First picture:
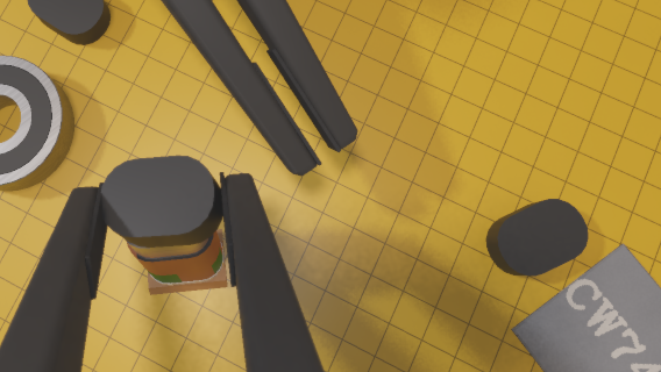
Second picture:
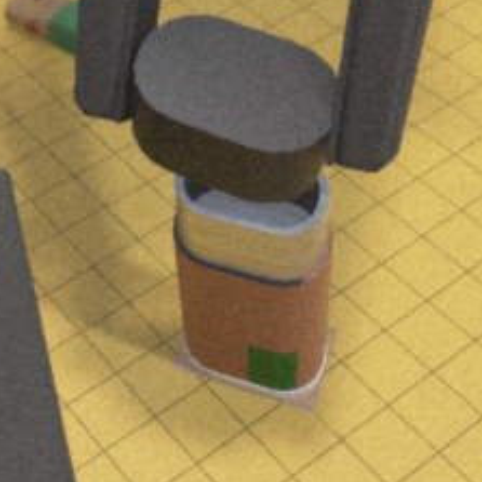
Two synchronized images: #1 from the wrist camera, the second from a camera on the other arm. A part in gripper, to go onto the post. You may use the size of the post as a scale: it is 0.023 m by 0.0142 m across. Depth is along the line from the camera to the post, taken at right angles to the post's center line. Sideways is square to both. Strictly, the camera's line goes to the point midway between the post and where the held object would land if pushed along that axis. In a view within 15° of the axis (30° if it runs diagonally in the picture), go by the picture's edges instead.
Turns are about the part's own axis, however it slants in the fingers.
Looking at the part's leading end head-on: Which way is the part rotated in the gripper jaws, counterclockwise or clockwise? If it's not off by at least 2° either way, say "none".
Counterclockwise

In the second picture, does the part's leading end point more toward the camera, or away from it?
Away
